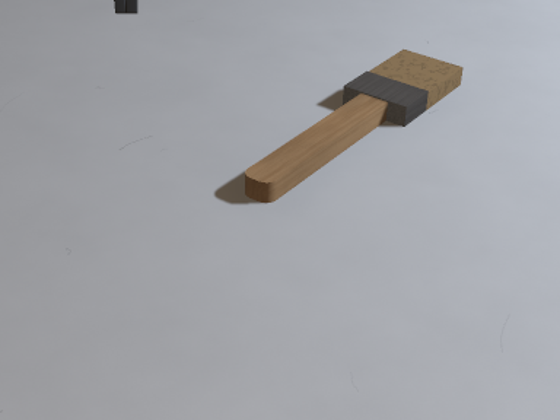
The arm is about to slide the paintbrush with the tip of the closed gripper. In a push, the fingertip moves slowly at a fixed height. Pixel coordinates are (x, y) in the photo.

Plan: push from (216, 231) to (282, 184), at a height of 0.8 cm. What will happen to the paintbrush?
It slides along with almost no turn.
